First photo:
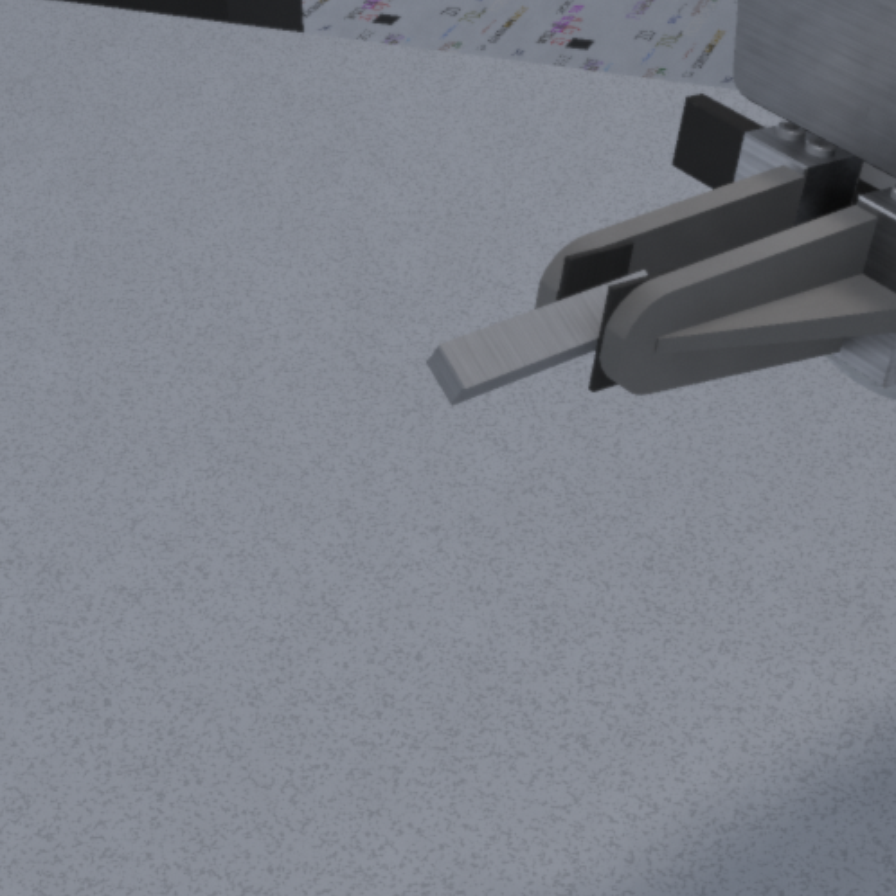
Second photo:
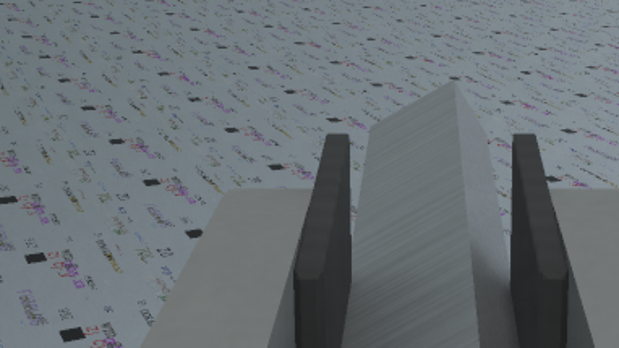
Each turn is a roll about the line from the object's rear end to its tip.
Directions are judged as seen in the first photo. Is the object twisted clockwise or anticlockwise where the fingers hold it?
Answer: clockwise
